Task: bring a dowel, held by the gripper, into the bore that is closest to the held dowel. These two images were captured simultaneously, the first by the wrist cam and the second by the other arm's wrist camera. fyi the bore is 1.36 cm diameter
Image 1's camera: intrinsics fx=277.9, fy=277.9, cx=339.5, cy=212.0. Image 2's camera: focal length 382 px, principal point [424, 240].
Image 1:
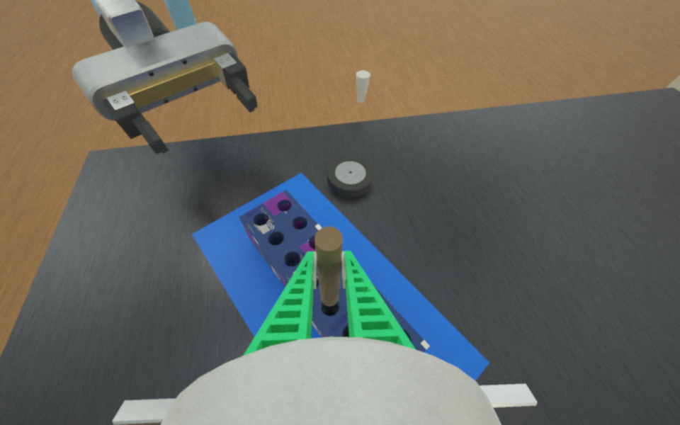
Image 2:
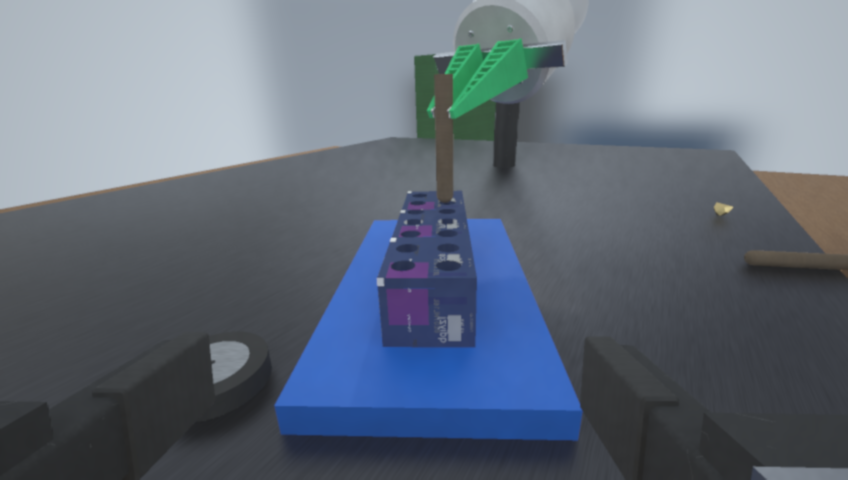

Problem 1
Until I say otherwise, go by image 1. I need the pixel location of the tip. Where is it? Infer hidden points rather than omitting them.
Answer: [329, 299]
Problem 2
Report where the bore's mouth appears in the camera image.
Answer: [330, 306]
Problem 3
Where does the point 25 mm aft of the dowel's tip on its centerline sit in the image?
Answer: [329, 287]
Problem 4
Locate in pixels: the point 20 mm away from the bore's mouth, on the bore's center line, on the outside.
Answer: [329, 298]
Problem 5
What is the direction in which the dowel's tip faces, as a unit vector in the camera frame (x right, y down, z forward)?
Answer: [-0.03, 0.57, 0.82]
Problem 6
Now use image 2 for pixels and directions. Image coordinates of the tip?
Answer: [445, 202]
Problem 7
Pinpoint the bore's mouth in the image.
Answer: [447, 211]
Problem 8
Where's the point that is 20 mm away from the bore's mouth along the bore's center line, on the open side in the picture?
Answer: [447, 186]
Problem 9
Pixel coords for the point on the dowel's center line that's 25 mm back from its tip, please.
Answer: [444, 169]
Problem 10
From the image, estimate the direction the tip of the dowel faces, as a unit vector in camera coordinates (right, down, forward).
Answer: [0.03, 0.93, 0.36]
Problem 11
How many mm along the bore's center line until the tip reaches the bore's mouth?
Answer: 7.9 mm
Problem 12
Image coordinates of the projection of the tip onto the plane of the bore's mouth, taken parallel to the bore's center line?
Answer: [445, 212]
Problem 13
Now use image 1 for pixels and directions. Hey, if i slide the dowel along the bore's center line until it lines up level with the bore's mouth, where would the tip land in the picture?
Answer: [329, 302]
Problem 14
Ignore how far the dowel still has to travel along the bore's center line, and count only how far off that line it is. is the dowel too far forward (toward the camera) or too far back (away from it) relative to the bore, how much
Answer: too far back, 3.0 mm
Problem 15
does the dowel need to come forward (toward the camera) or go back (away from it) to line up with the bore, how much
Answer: forward, 3.0 mm
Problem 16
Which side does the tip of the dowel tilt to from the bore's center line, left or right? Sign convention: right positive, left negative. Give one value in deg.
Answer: 0
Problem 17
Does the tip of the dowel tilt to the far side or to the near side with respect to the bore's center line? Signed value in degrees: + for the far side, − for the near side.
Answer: 0
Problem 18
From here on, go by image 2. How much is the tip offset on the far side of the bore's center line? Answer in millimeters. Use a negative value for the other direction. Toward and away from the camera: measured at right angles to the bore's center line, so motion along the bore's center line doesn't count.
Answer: -2.4
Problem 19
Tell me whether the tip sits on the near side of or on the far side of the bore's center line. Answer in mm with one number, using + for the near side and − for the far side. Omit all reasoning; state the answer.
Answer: +2.4
